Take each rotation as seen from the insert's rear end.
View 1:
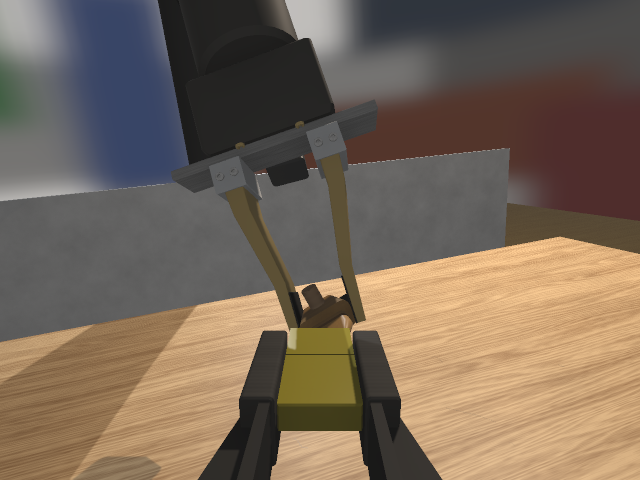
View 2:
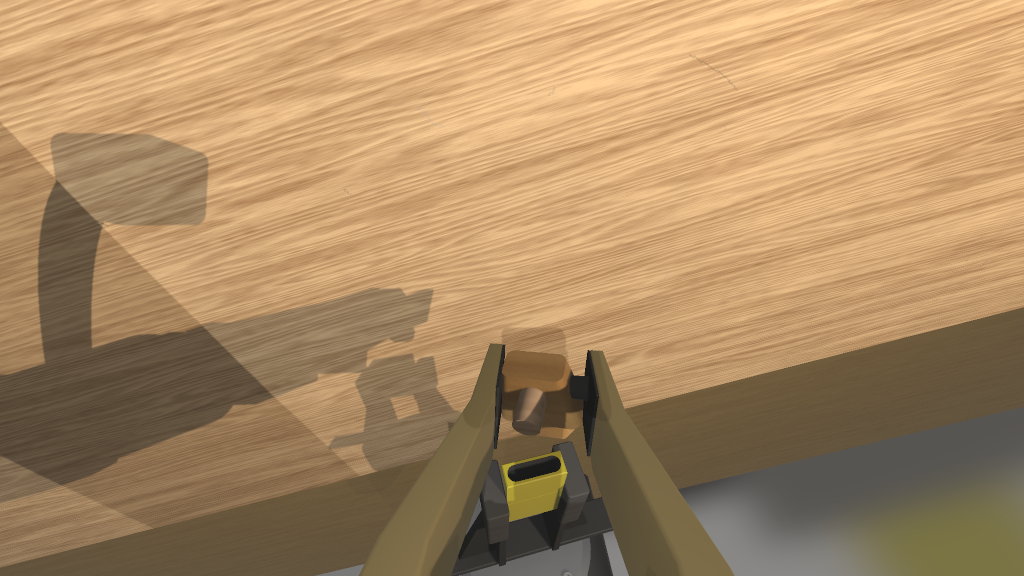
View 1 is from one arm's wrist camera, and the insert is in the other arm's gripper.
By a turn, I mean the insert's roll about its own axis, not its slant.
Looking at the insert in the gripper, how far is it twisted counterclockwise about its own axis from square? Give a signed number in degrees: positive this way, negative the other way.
-10
